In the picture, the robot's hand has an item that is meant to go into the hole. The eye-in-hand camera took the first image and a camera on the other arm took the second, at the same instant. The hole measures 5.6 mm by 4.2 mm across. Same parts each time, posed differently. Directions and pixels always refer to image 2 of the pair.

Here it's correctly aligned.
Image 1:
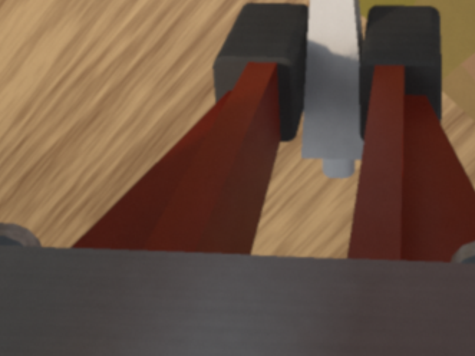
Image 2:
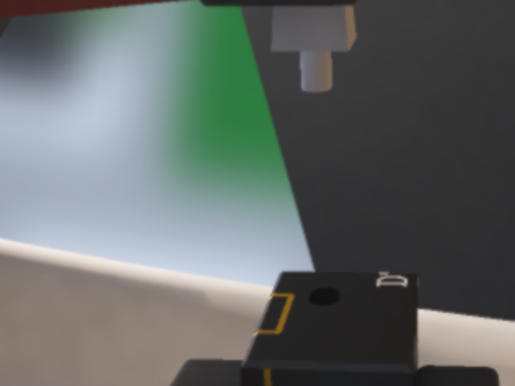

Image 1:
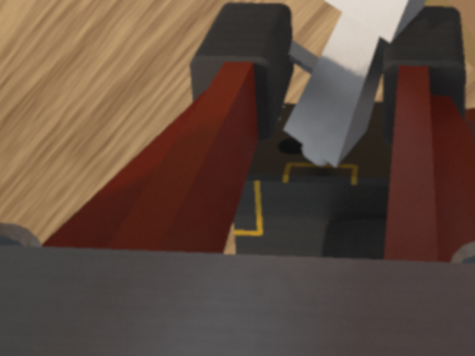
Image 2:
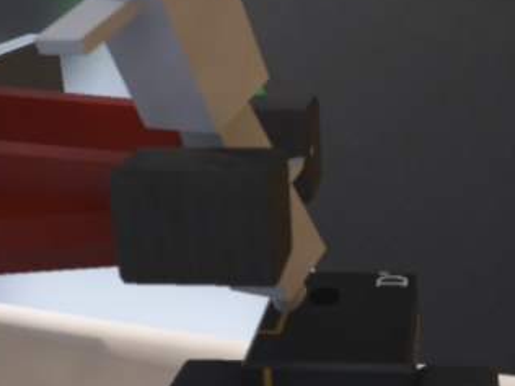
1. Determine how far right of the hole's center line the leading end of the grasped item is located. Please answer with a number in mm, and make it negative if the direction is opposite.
-4

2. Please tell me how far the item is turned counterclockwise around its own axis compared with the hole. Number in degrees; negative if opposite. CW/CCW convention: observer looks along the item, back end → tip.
-24

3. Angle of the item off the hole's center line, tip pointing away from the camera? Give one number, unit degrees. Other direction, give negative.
17
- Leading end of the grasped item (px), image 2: (291, 298)
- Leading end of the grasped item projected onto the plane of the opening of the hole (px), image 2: (291, 309)
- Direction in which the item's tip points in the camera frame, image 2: [0.24, 0.77, 0.59]
